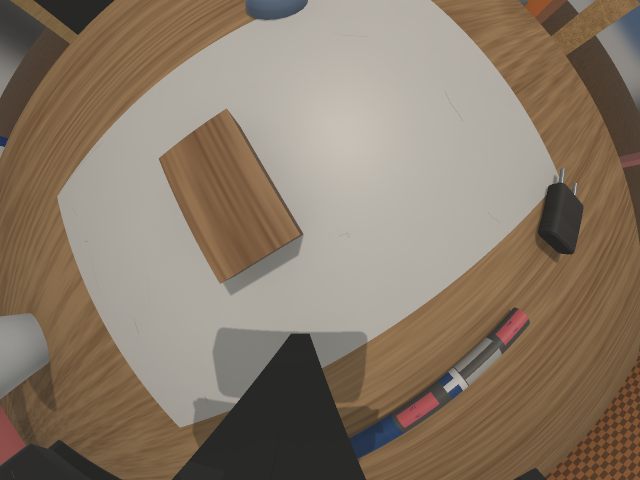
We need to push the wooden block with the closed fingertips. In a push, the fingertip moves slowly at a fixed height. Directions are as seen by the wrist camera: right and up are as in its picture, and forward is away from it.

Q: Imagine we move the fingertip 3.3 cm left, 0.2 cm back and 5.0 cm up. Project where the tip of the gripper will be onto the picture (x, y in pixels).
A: (230, 237)

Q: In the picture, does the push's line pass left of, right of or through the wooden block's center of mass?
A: Left of it

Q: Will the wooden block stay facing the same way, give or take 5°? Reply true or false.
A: false
